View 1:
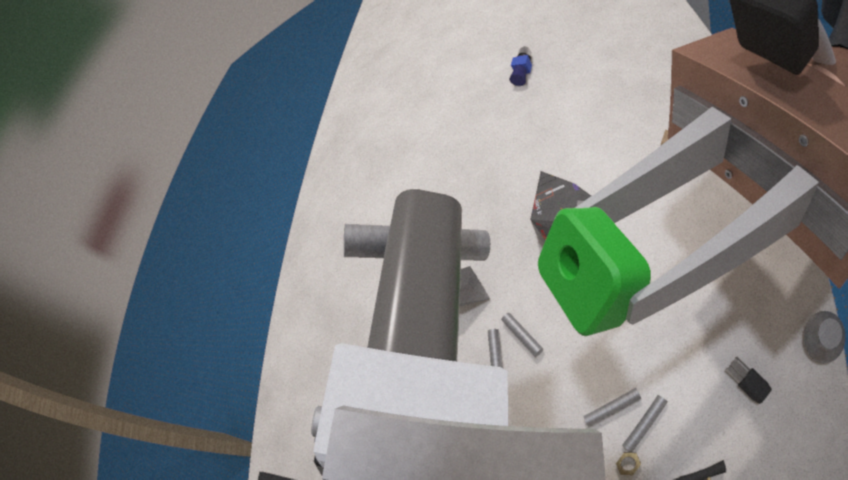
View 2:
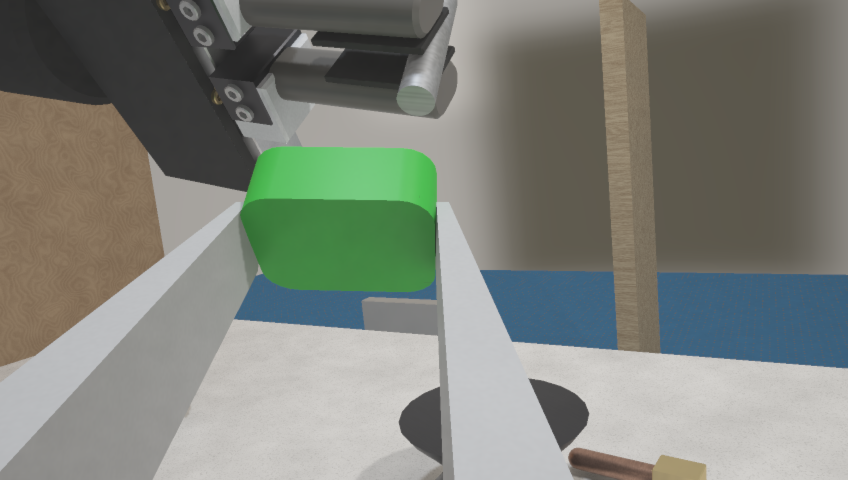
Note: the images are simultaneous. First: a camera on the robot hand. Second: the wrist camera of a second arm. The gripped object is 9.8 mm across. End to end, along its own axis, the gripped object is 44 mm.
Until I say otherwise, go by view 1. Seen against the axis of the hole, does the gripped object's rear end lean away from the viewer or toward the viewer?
away

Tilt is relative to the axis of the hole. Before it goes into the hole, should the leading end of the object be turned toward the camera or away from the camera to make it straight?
away

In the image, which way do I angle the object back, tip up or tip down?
Tip up

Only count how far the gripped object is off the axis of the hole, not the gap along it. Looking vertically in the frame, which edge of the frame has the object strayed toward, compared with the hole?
The top edge

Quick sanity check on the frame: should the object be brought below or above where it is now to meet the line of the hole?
Below

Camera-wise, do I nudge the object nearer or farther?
nearer

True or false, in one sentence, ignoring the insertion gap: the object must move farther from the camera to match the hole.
False, it must not move farther from the camera.

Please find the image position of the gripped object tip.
(484, 245)

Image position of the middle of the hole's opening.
(568, 262)

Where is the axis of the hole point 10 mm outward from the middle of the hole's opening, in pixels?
(544, 265)

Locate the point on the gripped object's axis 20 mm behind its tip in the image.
(422, 243)

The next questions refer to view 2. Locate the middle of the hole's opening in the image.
(365, 188)

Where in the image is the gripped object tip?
(415, 101)

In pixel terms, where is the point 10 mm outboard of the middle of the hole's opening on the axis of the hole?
(370, 157)

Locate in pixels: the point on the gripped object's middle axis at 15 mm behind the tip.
(425, 63)

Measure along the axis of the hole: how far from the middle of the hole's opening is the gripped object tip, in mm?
28 mm

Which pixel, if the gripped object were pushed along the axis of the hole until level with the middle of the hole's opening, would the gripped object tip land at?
(409, 182)

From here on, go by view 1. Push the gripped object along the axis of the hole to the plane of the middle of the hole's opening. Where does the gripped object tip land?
(555, 238)

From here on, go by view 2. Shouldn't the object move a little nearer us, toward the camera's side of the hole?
No

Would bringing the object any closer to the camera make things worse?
Yes
